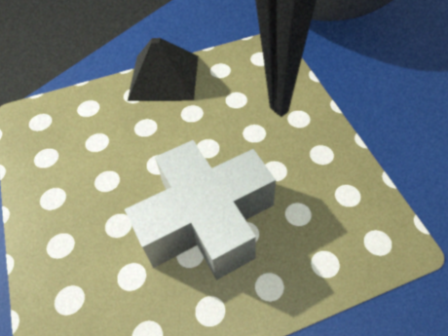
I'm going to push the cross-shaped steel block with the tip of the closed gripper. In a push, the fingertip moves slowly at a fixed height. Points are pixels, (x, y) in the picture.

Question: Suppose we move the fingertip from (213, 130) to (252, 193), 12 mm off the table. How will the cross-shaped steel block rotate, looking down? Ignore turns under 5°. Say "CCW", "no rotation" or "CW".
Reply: CW
